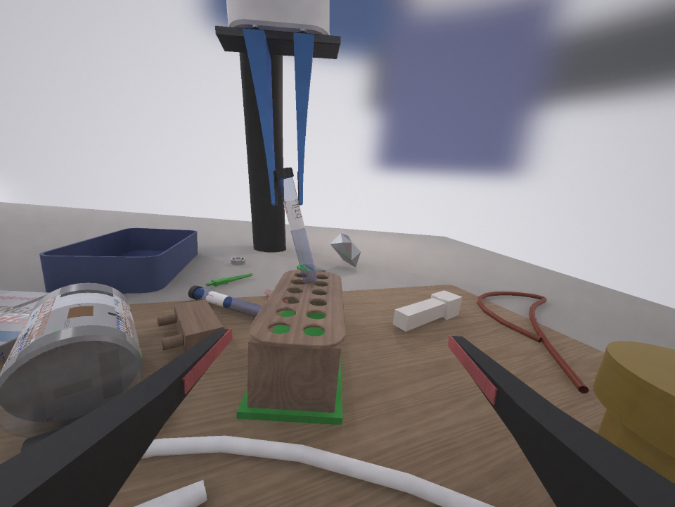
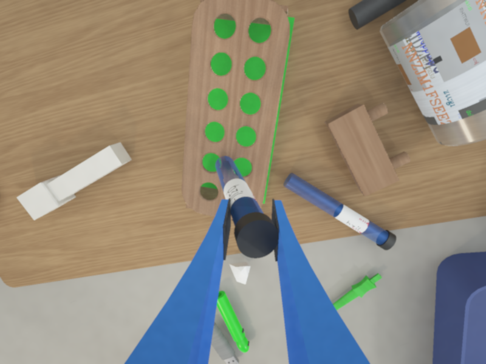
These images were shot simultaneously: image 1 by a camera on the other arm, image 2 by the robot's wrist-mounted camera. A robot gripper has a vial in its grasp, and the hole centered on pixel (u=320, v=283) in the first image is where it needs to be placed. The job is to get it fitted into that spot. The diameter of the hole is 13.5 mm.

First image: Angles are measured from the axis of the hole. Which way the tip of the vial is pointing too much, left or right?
It points too much to the right.
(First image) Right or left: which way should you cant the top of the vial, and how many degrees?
Right, 17 degrees
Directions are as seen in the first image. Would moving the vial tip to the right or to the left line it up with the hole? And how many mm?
right, 9.5 mm
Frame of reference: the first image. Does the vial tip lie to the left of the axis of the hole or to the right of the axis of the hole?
left
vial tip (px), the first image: (310, 281)
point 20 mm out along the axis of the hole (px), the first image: (322, 262)
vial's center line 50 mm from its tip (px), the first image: (297, 228)
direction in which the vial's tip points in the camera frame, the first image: [0.21, 0.95, 0.22]
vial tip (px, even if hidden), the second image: (224, 164)
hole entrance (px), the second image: (211, 163)
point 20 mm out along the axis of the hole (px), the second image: (204, 170)
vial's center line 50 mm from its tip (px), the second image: (236, 190)
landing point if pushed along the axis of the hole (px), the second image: (225, 164)
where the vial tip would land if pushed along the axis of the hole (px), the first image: (310, 283)
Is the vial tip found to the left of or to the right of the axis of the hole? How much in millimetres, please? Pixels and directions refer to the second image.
right, 9.5 mm
